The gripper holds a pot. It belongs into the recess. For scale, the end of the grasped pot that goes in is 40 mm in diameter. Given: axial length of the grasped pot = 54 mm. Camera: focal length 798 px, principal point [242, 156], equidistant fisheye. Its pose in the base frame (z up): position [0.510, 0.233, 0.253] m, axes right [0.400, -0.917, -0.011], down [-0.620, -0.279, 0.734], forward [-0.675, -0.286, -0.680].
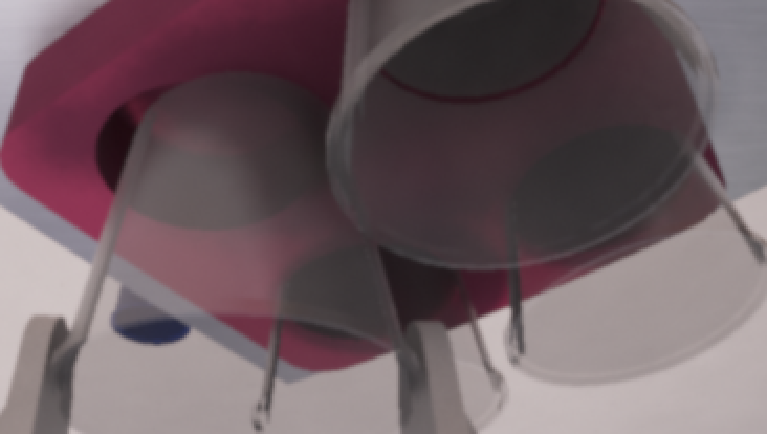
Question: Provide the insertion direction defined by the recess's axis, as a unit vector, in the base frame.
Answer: [0.00, 0.00, -1.00]
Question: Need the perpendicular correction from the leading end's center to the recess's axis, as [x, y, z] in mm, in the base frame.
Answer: [-6.3, 4.8, 0.0]
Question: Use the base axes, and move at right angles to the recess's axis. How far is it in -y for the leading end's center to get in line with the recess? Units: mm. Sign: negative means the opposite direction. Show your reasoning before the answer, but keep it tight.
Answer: Move right ≈ -6.8 mm, along [0.36, -0.93, 0.00]
Move away from the camera ≈ 4.2 mm, along [-0.93, -0.36, 0.00]
y: -6.8 × -0.93 + 4.2 × -0.36 = 4.8 mm
Answer: -4.8
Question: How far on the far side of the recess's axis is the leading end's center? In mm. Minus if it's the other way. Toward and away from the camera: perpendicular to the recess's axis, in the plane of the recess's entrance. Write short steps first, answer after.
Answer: Leading end at [239, 150], recess at [204, 163]
Gap along the axis ≈ 0.2 mm
Pushed straight in, it lands at [239, 149]
Its miss has a component of 14.7 px towards the camera
Scale that way ≈ 3.5 px/mm
Offset = 14.7 / 3.5 = 4.2 mm
Answer: -4.2
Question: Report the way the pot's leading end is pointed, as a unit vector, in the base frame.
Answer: [0.00, 0.00, -1.00]
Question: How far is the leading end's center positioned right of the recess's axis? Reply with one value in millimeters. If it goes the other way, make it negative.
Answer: 6.8
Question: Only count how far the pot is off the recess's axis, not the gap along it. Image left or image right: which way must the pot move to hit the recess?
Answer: Image left
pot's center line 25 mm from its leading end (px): [238, 256]
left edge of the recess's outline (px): [95, 158]
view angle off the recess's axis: 48°
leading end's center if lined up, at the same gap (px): [204, 163]
